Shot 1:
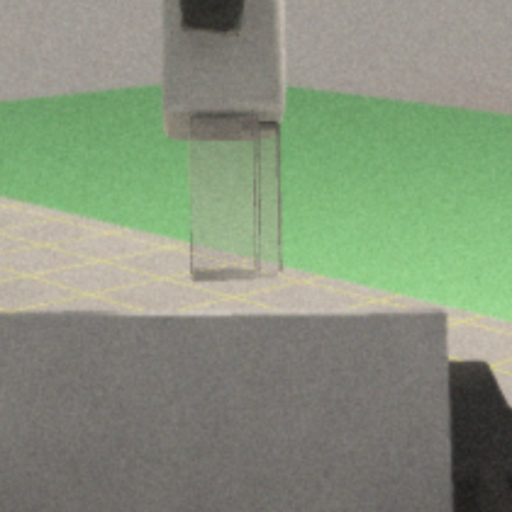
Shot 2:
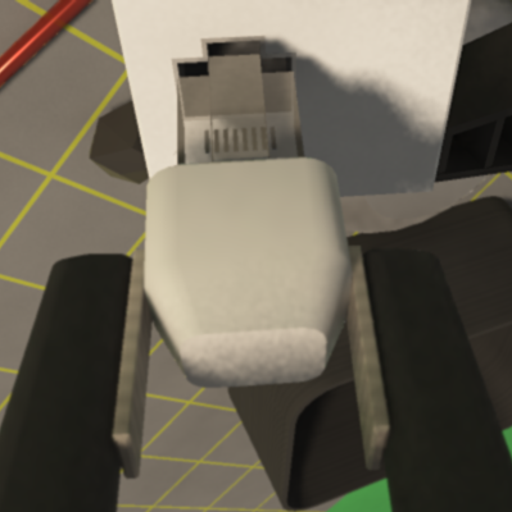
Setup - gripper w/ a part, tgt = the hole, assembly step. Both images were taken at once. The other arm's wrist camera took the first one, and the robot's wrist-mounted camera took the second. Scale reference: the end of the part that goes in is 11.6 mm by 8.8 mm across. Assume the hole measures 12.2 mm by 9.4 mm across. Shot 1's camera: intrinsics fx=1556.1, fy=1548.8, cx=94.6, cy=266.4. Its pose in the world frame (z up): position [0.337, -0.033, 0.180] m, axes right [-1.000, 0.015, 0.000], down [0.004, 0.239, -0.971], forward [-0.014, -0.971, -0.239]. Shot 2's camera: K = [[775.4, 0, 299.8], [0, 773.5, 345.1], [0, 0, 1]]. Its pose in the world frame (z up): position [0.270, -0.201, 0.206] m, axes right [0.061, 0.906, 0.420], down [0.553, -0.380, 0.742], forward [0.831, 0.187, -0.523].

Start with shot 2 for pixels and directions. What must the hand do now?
Shift the part 2.5 mm away from the viewer. Then guide it straight in.
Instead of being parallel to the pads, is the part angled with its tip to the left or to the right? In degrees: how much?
left, 2°
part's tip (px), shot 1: (224, 275)
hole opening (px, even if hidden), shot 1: (200, 328)
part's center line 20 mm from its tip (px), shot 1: (221, 77)
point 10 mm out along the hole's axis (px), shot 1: (199, 227)
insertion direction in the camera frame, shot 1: [0.01, 0.99, -0.10]
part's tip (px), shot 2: (237, 100)
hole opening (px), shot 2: (236, 87)
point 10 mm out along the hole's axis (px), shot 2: (240, 150)
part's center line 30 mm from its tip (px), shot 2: (253, 337)
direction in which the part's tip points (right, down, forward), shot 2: [-0.09, -0.83, 0.56]
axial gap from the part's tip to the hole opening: 5.2 mm
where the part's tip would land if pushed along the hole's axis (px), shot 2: (235, 68)
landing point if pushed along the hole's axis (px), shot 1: (225, 328)
